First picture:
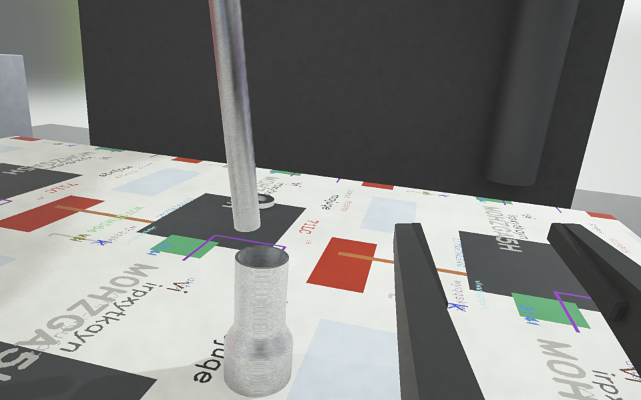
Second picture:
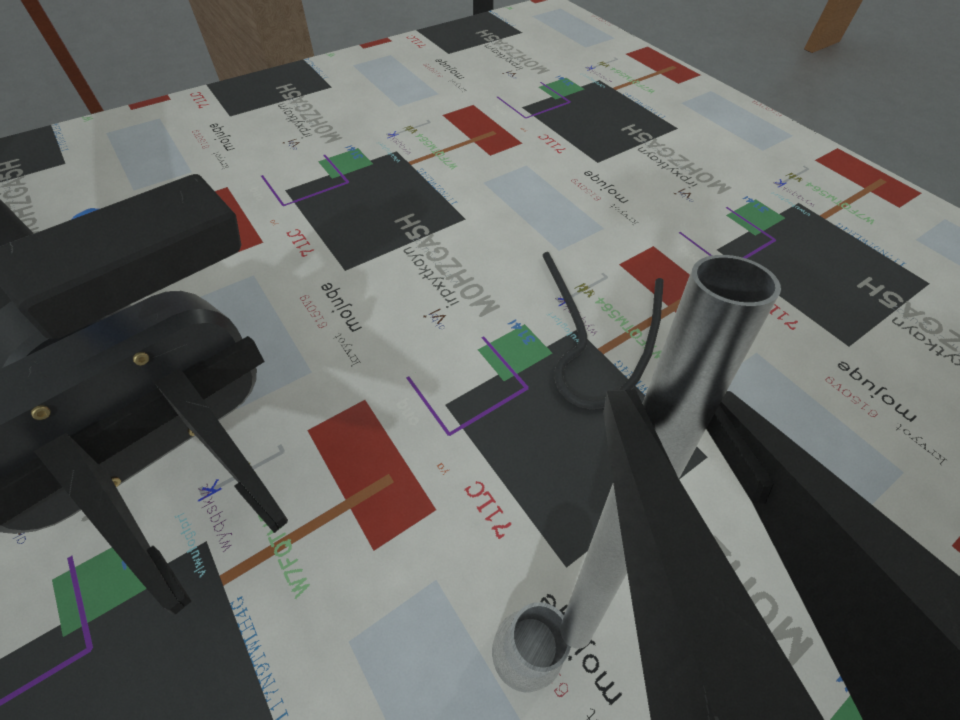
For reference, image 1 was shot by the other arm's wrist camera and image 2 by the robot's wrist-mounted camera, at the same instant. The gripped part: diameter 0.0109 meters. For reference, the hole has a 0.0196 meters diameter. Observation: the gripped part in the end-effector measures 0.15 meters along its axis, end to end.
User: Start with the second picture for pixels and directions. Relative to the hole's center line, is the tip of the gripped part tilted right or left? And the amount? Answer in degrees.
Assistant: right, 1°

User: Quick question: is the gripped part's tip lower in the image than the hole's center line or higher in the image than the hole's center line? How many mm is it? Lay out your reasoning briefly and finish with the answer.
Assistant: Tip at (575, 630), hole at (540, 635)
Gap along the axis ≈ 10.0 mm
Pushed straight in, it lands at (571, 634)
Its miss has a component of 1.1 px toward the top of the picture
Scale that way ≈ 3.14 px/mm
Offset = 1.1 / 3.14 = 0.4 mm
Answer: higher, 0.4 mm

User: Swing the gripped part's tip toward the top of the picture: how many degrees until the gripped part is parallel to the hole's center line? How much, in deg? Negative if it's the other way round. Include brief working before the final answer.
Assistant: Tip at (575, 630)
50 mm back along its center line: (601, 575)
If it were straight, that would be at (610, 604)
The difference has a component of 29.8 px toward the top of the picture
At about 4.04 px/mm, that's 29.8 / 4.04 = 7.4 mm
Its tail end leans asin(7.4 / 50) = 9° that way, so its tip points toward the bottom of the picture
Answer: 9

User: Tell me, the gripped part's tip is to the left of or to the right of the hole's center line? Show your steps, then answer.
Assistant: Tip at (575, 630), hole at (540, 635)
Gap along the axis ≈ 10.0 mm
Pushed straight in, it lands at (571, 634)
Its miss has a component of 30.2 px right
Scale that way ≈ 2.76 px/mm
Offset = 30.2 / 2.76 = 10.9 mm
Answer: right
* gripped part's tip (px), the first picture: (247, 225)
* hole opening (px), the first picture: (262, 256)
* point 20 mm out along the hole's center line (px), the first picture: (264, 211)
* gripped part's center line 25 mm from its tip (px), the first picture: (241, 170)
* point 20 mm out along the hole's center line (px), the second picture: (548, 627)
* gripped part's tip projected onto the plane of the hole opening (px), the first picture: (246, 247)
